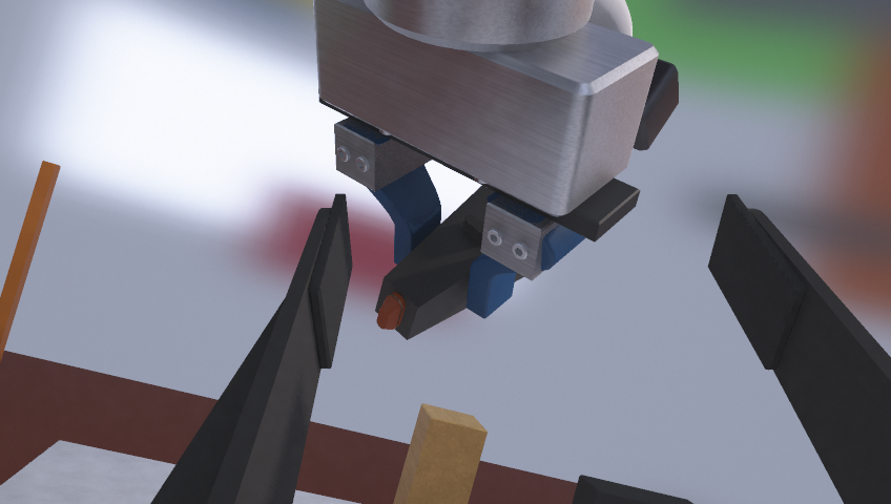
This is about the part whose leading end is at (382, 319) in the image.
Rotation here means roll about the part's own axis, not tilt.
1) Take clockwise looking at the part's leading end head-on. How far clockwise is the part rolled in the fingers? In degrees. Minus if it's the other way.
+12.9
